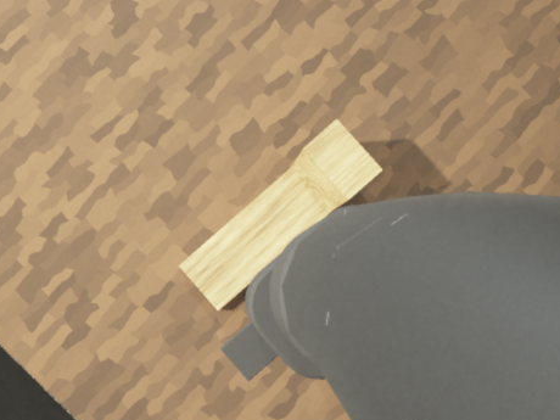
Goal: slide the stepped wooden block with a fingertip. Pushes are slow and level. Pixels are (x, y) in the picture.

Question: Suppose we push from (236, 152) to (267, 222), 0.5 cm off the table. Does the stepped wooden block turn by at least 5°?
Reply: Yes.
